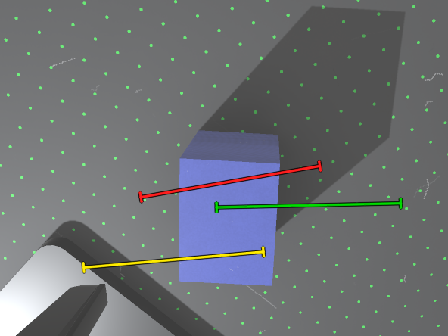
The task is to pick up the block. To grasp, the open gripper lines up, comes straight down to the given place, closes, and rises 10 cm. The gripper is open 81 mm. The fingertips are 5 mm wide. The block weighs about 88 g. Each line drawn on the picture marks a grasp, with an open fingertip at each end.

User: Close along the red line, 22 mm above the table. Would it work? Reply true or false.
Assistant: true
